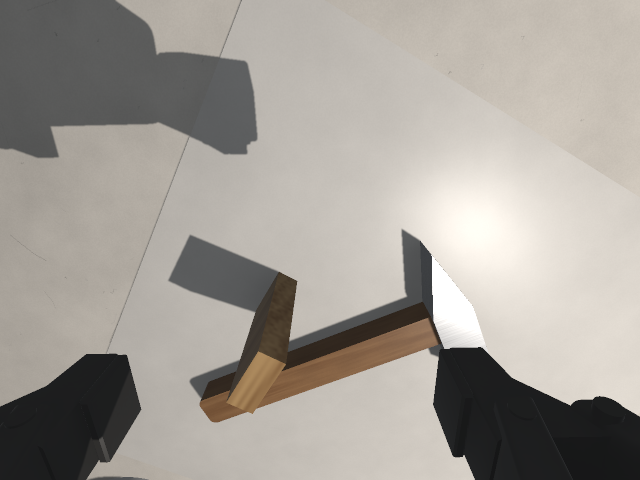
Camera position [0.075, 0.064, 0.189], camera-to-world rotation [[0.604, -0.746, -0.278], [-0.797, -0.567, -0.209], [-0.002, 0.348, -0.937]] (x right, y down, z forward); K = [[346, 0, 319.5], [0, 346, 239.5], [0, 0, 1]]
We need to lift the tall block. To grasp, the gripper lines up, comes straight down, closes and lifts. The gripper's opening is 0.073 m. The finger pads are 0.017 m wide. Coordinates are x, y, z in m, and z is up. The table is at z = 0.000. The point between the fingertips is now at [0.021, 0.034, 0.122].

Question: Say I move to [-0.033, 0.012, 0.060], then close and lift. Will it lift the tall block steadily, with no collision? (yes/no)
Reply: yes

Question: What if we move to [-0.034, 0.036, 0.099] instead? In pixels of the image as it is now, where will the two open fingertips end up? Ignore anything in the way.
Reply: [92, 428] and [300, 425]

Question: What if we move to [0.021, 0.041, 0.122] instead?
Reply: [108, 367] and [413, 362]

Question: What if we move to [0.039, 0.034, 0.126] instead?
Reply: [164, 342] and [499, 336]

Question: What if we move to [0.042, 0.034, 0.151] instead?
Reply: [103, 433] and [595, 425]
